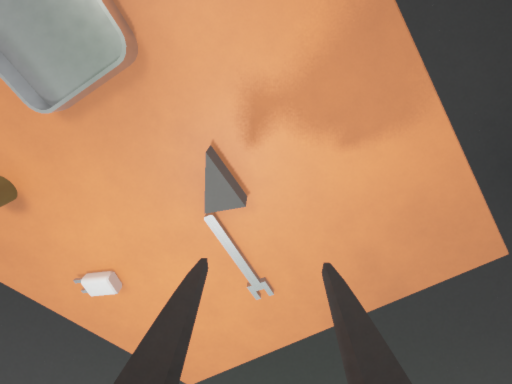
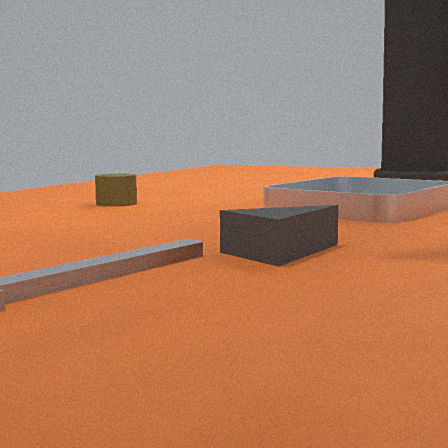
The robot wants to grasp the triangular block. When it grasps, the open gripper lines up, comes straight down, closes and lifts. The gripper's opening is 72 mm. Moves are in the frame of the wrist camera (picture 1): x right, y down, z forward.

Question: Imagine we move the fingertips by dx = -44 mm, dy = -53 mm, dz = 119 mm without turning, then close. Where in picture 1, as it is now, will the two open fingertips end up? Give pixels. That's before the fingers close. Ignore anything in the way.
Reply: (190, 184) and (253, 186)

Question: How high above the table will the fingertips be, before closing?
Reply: 8 mm

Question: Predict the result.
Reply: It's held firmly, and lifts cleanly.

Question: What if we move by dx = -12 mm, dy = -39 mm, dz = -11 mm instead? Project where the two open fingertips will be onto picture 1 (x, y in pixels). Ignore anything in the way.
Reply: (183, 202) and (307, 206)

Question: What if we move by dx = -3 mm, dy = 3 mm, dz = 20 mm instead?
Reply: (209, 259) and (310, 263)
